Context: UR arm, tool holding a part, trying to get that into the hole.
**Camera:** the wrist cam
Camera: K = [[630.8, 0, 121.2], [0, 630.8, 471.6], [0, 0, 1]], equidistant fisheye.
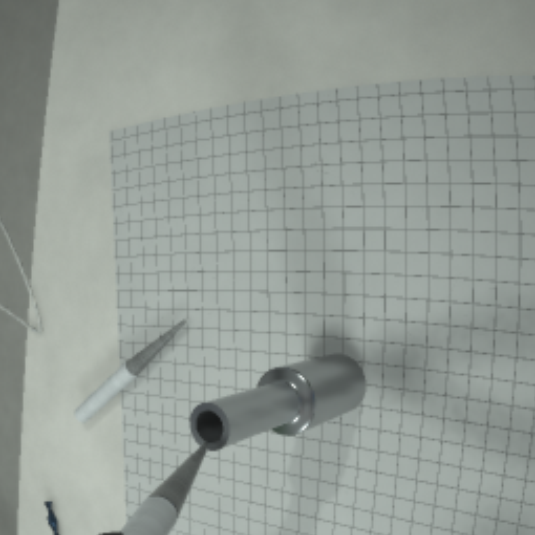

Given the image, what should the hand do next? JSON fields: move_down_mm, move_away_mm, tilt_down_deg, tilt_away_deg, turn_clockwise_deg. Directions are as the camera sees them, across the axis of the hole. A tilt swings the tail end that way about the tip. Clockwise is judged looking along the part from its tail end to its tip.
{"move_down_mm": -5.7, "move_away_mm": -3.4, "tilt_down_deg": -15, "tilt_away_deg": 16, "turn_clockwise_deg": 0}
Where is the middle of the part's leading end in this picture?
(206, 444)
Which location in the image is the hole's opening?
(209, 426)
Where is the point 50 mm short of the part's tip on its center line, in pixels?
(160, 510)
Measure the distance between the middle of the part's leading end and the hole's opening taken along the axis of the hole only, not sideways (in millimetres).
0.9 mm
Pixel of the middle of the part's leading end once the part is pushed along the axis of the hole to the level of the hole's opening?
(207, 444)
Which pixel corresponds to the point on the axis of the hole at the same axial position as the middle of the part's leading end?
(207, 427)
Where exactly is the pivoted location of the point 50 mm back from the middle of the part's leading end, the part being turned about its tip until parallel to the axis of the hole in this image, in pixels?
(109, 480)
